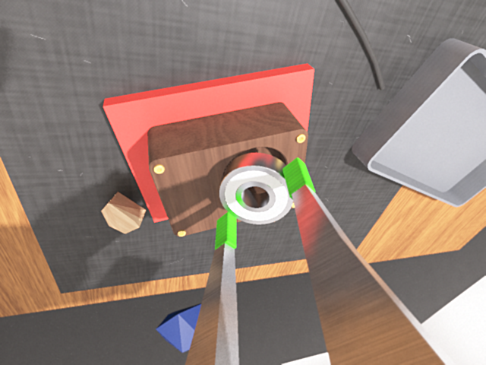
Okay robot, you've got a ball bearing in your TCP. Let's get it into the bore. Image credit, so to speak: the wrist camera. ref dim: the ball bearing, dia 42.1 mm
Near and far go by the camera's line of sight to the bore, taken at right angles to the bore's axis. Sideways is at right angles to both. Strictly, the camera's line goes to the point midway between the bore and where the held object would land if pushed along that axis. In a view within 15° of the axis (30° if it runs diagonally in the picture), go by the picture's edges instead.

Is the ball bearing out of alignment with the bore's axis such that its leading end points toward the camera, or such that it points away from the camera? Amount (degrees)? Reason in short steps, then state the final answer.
Leading end at (257, 183)
10 mm back along its center line: (256, 193)
If it were straight, that would be at (263, 194)
The difference has a component of 2.7 px toward the camera
At about 1.16 px/mm, that's 2.7 / 1.16 = 2.3 mm
Its tail end leans asin(2.3 / 10) = 13° that way, so its leading end points away from the camera
Answer: away, 13°

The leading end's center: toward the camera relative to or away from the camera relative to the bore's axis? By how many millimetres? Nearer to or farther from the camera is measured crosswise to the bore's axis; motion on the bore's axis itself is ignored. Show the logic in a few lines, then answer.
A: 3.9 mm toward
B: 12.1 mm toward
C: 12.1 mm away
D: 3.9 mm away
Leading end at (257, 183), bore at (255, 175)
Gap along the axis ≈ 10.6 mm
Pushed straight in, it lands at (252, 172)
Its miss has a component of 4.5 px toward the camera
Scale that way ≈ 1.14 px/mm
Offset = 4.5 / 1.14 = 3.9 mm
Answer: A

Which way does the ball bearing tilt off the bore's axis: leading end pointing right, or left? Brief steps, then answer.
Leading end at (257, 183)
10 mm back along its center line: (256, 193)
If it were straight, that would be at (263, 194)
The difference has a component of 5.8 px left
At about 1.74 px/mm, that's 5.8 / 1.74 = 3.3 mm
Its tail end leans asin(3.3 / 10) = 19° that way, so its leading end points right
Answer: right
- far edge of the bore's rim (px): (265, 195)
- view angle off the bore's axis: 44°
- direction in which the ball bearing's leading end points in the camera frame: [0.14, -0.59, 0.80]
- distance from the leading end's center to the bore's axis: 4.1 mm
